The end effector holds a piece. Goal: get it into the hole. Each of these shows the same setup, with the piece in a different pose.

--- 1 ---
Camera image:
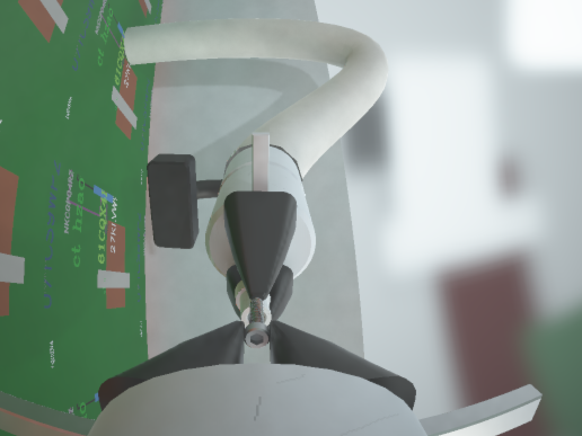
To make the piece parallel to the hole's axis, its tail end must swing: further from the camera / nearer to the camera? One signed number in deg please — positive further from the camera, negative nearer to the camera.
1

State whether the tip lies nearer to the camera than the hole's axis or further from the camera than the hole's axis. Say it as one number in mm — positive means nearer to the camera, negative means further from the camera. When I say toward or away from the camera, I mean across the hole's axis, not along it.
7

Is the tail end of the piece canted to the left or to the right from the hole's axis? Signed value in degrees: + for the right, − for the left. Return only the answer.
-5

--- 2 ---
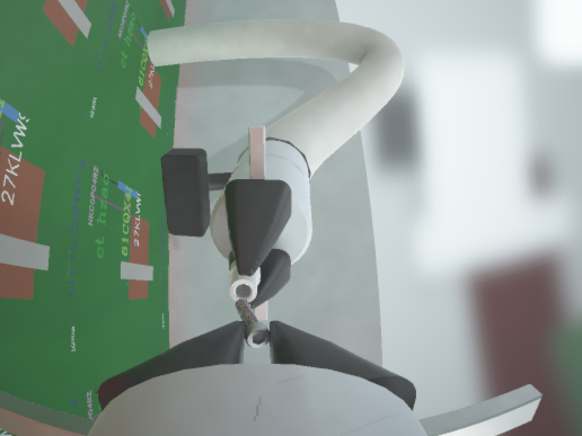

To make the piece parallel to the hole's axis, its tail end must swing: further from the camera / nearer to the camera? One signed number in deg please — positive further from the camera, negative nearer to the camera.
2

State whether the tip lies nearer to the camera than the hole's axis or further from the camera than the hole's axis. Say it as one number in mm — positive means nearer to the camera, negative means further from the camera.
4

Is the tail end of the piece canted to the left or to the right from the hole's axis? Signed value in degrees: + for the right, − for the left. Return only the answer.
14
